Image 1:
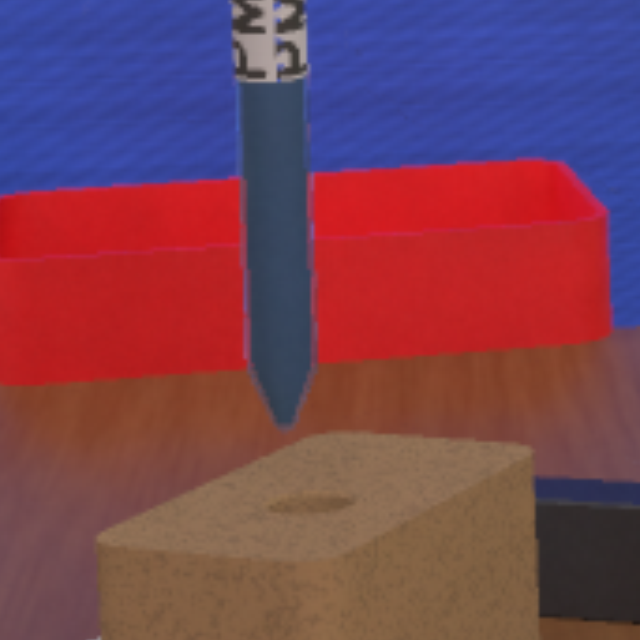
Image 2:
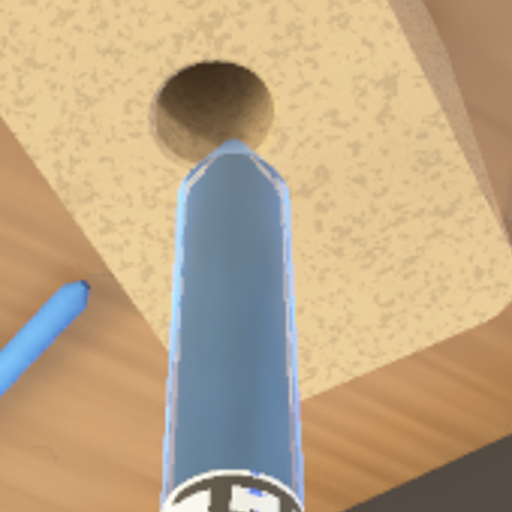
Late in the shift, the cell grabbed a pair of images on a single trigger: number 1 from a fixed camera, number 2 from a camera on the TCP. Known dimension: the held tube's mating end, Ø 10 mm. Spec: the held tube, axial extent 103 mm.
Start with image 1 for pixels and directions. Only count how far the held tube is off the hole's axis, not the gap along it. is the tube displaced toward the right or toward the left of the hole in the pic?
toward the left
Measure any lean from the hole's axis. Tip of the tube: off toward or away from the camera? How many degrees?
Away, 4°
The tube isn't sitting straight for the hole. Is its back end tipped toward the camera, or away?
Toward
